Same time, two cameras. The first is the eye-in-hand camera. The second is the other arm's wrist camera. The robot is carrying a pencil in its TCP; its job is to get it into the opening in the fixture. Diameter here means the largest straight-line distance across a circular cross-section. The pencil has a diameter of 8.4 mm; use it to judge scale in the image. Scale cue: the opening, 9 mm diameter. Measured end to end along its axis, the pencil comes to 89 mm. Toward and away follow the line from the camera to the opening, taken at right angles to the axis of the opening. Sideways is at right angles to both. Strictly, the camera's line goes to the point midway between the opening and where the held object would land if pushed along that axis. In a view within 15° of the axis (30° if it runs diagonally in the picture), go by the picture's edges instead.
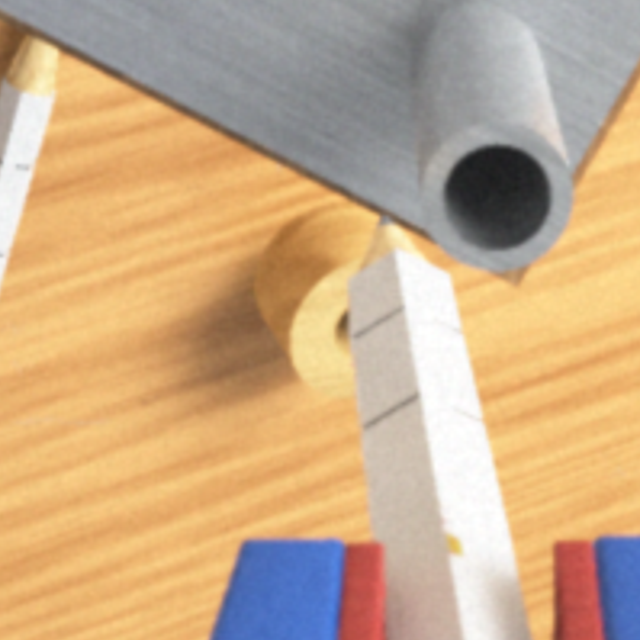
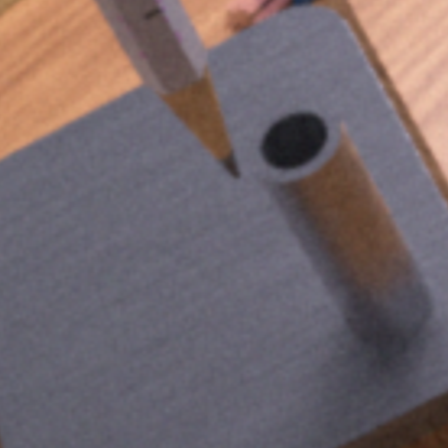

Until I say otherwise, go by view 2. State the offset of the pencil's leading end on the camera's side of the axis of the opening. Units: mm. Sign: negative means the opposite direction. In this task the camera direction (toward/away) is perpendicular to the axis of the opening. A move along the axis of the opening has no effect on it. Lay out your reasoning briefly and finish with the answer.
View 2: leading end at [237, 176], opening at [294, 140]
View 1: leading end at [384, 220], opening at [497, 198]
Let g be the gap along the axis, d the offset away from view 2's camera, and s the offset to the right in view 2
s ≈ -8.3 mm
In view 2 it looks -0.3 mm out along the axis: 0.7 g + 0.72 d + 0.02 s = -0.3
In view 1 it looks 0.2 mm out along the axis: 0.32 g - 0.78 d + 0.53 s = 0.2
Solving: g = 4.1 mm, d = -4.2 mm
Answer: 4.2
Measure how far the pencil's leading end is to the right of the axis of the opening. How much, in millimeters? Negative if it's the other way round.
-8.3
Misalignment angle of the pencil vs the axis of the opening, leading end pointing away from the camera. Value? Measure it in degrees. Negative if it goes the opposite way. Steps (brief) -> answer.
If it were straight, the pencil would be seen about 44° from end-on
It's seen about 46° from end-on
Its tail end leans 46 - 44 = 2° further from the camera, so its leading end points nearer to the camera
Answer: -2
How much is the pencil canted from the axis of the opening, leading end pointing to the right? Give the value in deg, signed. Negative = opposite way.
-2
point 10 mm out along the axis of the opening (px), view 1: [504, 240]
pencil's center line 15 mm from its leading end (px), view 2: [191, 95]
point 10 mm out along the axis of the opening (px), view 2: [265, 90]
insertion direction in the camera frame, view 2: [0.37, 0.66, 0.65]
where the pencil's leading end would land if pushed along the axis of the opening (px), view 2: [249, 196]
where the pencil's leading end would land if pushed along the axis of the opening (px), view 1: [383, 204]
